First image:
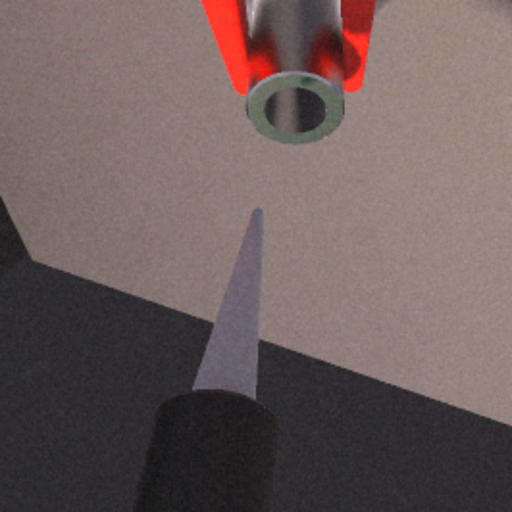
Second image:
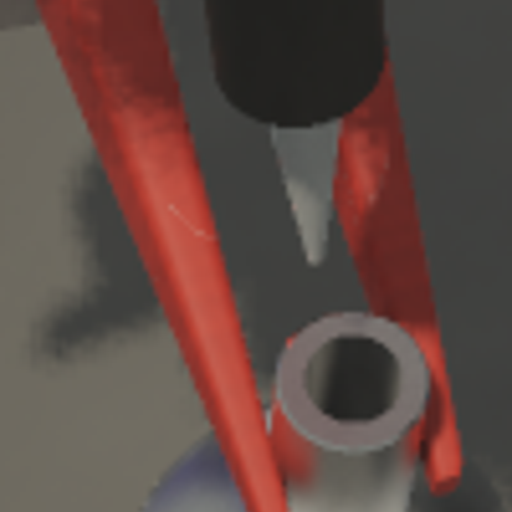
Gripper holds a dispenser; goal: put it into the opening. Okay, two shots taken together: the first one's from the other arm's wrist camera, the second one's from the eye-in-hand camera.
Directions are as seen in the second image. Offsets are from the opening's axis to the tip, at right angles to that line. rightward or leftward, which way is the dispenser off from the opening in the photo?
leftward
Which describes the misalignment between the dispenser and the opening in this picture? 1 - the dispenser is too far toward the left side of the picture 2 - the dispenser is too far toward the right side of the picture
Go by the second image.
1
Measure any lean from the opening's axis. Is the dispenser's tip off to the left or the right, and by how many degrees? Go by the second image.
The right, 5°
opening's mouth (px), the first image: (295, 110)
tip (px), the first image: (258, 212)
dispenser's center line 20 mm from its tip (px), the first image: (235, 334)
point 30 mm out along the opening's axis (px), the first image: (292, 262)
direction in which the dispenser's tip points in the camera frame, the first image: [0.03, -0.70, 0.71]
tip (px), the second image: (315, 256)
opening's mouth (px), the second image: (353, 378)
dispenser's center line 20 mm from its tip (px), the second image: (306, 137)
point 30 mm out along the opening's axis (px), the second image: (376, 219)
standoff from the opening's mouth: 22.5 mm
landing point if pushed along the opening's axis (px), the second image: (303, 373)
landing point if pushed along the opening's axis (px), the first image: (264, 102)
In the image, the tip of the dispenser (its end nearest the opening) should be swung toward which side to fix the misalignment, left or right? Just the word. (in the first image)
left
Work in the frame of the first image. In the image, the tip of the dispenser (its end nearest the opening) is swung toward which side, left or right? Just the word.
right
